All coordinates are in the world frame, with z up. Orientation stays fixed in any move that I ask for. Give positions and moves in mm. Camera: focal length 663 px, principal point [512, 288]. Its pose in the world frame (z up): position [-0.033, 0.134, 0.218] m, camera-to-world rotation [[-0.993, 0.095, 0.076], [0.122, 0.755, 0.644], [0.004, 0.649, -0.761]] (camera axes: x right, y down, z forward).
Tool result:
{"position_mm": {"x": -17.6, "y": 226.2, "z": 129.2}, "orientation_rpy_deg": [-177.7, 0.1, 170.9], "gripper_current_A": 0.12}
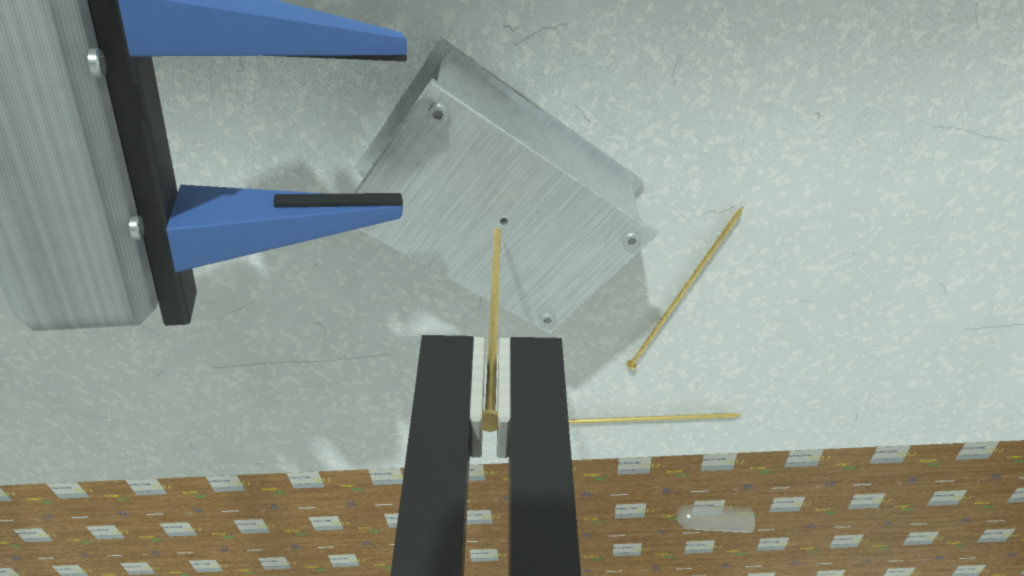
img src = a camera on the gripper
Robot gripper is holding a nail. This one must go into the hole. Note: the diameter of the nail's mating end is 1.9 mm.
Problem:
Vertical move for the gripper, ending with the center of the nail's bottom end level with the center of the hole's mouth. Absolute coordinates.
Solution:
{"x": -17.6, "y": 226.2, "z": 126.0}
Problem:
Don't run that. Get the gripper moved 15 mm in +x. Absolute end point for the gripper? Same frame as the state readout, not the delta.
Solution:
{"x": -2.6, "y": 226.2, "z": 129.2}
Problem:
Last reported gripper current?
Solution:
0.12 A
